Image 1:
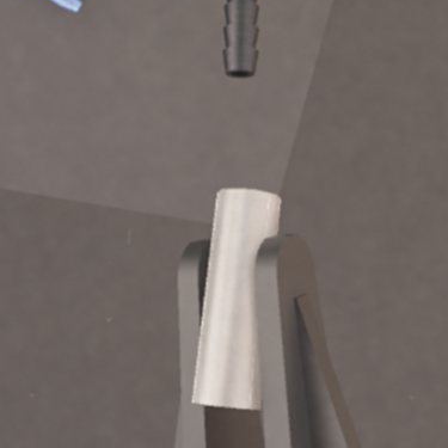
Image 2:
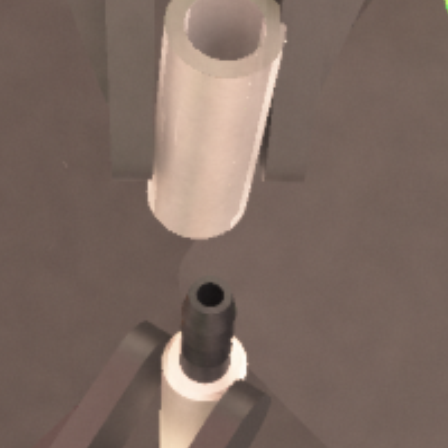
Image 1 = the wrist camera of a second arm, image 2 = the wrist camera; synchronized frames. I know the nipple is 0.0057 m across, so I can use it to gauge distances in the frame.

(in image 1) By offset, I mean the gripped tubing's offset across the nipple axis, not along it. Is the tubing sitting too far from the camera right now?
No

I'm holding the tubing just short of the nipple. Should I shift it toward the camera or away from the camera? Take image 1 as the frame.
I should shift it away from the camera.

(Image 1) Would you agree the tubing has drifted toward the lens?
Yes

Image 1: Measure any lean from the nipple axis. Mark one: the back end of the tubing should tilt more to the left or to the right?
right

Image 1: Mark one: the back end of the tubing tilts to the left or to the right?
left

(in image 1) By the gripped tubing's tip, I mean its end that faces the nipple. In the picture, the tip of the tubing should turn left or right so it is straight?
left

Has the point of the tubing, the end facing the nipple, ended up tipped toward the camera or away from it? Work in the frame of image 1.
Away from it

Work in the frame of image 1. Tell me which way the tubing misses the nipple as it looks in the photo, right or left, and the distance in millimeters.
Right, 2 millimeters

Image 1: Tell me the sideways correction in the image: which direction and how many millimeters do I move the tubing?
Left, 2 mm

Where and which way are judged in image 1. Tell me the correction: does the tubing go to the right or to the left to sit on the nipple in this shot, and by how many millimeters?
To the left, 2 millimeters
